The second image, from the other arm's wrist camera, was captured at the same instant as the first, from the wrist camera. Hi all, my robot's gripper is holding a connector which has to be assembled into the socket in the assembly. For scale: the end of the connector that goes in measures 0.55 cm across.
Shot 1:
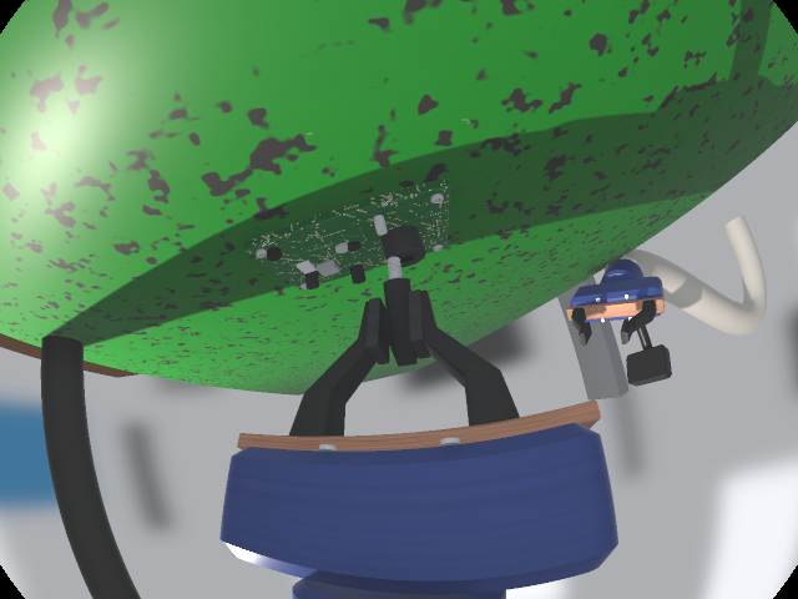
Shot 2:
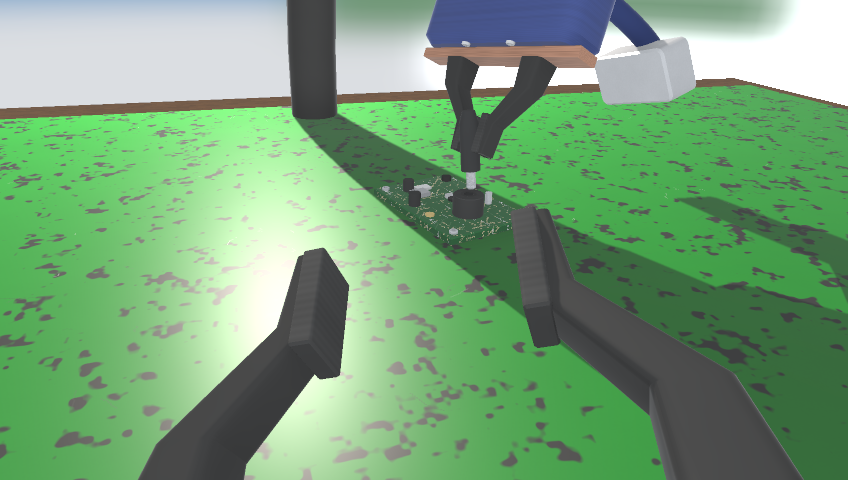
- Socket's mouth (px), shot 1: (406, 259)
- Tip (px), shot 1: (393, 258)
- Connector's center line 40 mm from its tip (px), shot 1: (405, 352)
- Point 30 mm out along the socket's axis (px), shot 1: (424, 323)
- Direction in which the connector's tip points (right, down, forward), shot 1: [-0.13, -0.96, 0.25]
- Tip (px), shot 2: (471, 188)
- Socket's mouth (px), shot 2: (468, 193)
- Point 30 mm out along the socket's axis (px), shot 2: (471, 142)
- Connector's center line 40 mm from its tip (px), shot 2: (468, 119)
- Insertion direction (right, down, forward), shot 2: [-0.02, 0.90, 0.43]
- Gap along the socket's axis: 0 mm
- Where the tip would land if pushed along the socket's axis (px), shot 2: (471, 189)
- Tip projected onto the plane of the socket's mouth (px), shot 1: (393, 257)

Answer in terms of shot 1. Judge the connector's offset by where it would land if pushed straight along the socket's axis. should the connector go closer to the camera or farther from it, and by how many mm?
farther from the camera, 6 mm

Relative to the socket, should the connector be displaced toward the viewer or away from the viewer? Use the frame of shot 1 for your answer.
Away from the viewer

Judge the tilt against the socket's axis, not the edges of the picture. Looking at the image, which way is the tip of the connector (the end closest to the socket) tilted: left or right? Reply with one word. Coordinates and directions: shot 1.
right

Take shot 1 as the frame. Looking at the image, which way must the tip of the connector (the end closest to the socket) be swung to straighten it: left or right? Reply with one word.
left

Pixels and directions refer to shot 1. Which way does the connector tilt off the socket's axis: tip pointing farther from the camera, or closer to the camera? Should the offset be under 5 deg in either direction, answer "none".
none
